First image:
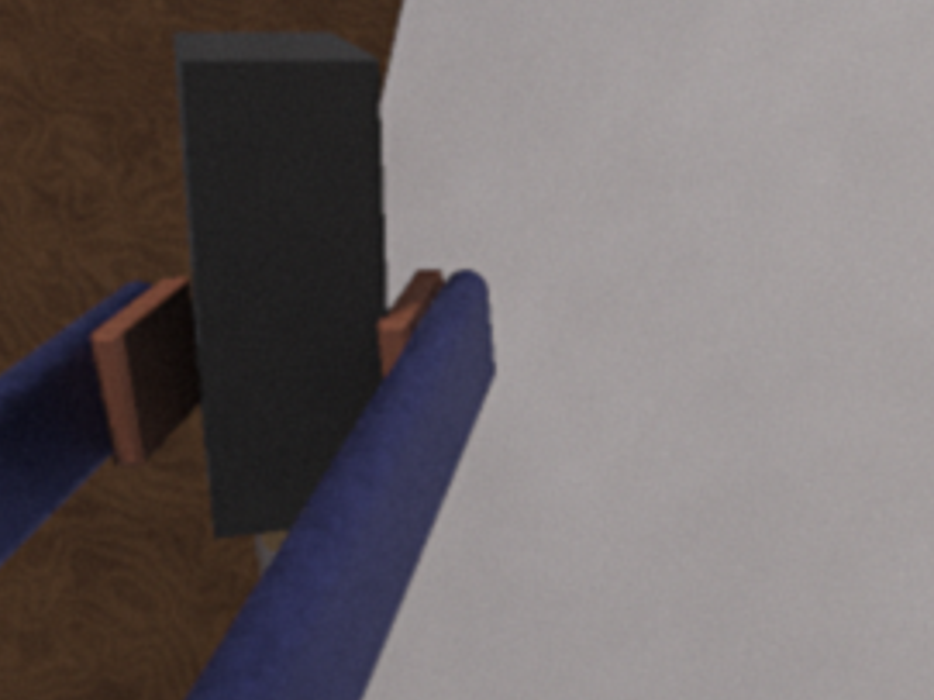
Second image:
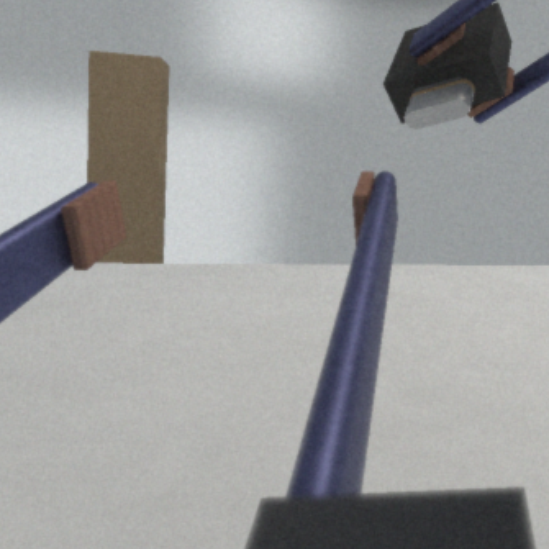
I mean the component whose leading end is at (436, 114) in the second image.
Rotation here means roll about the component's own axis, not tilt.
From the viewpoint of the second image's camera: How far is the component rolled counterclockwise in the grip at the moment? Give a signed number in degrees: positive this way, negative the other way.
-20

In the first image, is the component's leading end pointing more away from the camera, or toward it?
Away

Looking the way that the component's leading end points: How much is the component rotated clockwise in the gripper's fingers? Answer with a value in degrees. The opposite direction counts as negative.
-20

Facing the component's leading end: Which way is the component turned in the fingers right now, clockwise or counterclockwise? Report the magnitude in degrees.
20° clockwise

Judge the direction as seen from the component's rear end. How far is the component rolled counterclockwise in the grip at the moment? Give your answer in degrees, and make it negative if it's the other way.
20
